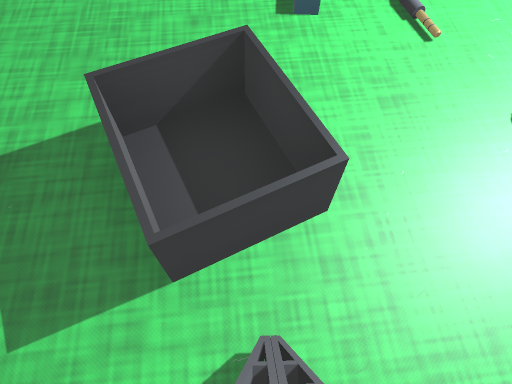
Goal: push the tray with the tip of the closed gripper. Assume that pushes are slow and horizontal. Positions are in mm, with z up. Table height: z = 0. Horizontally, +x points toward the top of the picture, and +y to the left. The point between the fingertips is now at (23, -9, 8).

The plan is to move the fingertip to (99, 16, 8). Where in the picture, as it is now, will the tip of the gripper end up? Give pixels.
(224, 201)

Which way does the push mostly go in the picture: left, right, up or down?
up

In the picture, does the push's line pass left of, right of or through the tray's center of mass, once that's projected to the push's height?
Through it

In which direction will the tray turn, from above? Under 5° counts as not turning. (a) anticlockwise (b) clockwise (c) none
c

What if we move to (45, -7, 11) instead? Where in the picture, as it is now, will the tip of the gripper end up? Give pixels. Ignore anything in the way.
(264, 294)
